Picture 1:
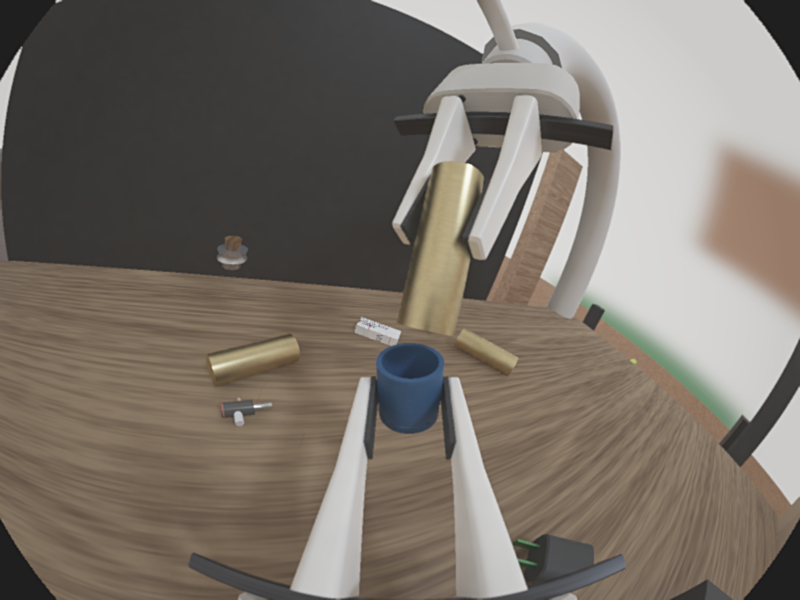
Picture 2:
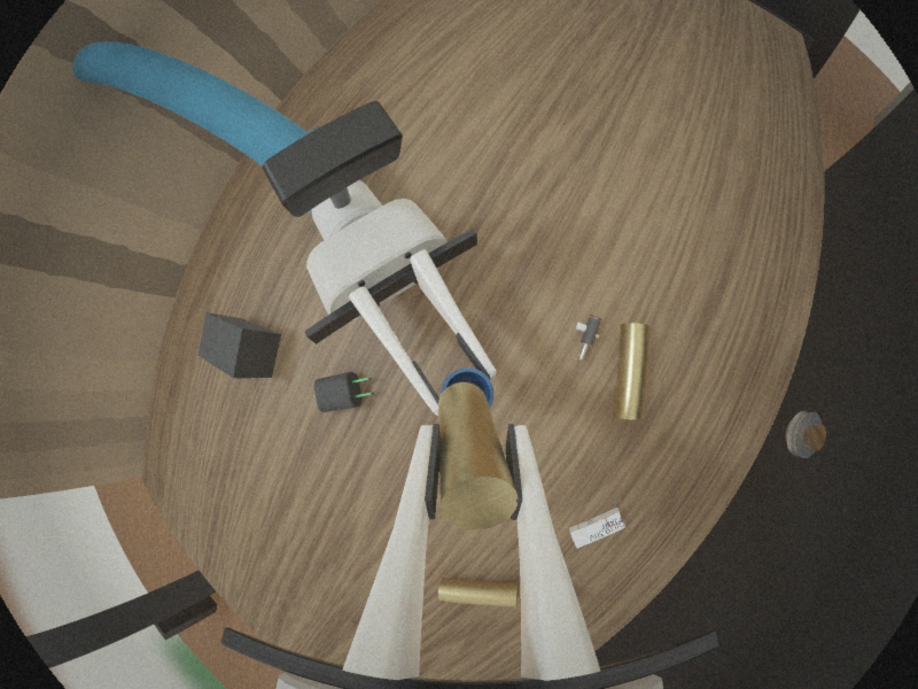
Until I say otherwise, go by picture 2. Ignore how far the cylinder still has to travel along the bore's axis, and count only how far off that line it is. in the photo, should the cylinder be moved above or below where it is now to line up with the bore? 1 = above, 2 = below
1
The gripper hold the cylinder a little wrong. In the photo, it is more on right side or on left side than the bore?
Left side
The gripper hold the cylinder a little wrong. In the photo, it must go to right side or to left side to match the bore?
Right side
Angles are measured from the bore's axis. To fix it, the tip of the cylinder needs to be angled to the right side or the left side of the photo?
It needs to be angled to the right side.
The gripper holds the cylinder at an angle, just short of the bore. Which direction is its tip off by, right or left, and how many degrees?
Left, 3.4 degrees
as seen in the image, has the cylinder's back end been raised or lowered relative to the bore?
it's been lowered.
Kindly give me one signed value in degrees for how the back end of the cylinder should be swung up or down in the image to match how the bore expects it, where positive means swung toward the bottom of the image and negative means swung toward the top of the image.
-28.2°
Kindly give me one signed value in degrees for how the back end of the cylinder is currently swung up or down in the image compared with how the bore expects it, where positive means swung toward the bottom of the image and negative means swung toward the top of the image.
+28.2°
